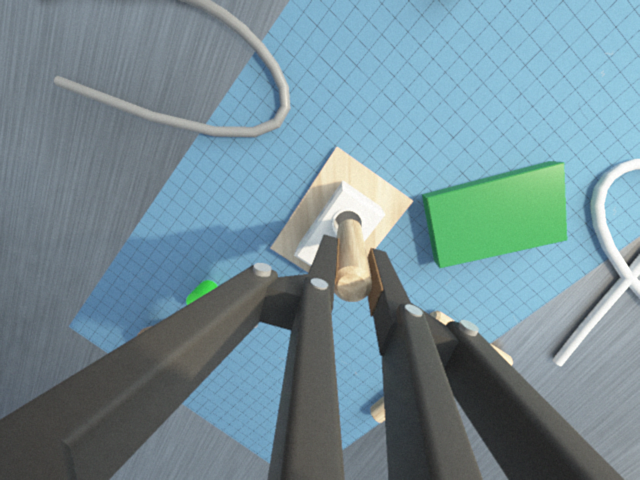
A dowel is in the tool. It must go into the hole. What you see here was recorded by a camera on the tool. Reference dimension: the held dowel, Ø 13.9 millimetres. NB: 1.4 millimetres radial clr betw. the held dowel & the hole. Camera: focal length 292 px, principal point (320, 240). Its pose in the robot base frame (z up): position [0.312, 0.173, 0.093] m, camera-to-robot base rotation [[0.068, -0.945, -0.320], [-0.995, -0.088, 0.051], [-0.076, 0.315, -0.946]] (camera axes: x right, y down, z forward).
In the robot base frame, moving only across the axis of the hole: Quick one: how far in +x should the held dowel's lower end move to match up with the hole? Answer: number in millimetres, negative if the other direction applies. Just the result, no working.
1.6
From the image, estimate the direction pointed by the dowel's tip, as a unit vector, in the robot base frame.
[-0.01, -0.01, -1.00]
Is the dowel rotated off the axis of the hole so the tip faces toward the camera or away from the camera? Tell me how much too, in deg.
Away, 0.5°
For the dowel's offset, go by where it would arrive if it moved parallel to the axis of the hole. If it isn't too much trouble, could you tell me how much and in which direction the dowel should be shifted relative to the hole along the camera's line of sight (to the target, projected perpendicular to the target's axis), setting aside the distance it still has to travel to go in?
1.7 mm toward the camera
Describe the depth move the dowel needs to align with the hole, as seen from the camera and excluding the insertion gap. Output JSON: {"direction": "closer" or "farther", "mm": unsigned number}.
{"direction": "closer", "mm": 1.7}
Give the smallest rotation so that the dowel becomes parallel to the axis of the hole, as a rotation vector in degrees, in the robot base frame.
[0, 0, 0]
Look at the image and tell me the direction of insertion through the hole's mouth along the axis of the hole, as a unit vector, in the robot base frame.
[0.00, 0.00, -1.00]
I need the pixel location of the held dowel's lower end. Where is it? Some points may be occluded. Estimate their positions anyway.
(349, 230)
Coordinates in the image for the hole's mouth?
(348, 224)
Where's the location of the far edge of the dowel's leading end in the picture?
(350, 238)
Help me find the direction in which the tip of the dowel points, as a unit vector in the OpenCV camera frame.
[0.08, -0.31, 0.95]
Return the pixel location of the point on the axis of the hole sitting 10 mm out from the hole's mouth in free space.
(348, 229)
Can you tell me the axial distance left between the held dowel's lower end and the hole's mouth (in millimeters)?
6.8 mm
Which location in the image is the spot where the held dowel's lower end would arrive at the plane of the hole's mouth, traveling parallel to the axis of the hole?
(349, 227)
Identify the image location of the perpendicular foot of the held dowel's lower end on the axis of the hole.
(348, 227)
